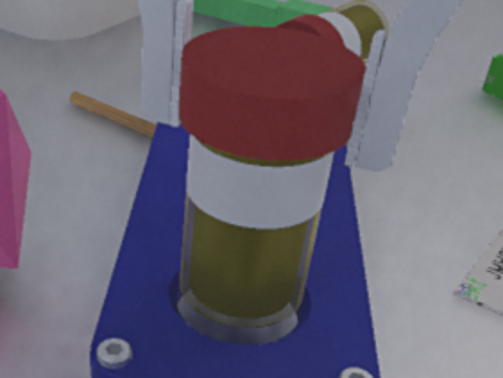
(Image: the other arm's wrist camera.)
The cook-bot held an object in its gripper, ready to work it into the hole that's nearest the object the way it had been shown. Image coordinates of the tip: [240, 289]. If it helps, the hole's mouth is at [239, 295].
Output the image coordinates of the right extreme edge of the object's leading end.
[295, 297]
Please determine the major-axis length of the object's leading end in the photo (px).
111
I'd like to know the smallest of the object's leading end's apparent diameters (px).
69
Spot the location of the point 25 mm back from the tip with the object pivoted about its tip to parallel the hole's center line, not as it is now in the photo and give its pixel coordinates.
[253, 195]
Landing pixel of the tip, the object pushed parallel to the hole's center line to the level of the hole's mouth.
[239, 295]
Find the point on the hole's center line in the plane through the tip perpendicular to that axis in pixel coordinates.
[240, 289]
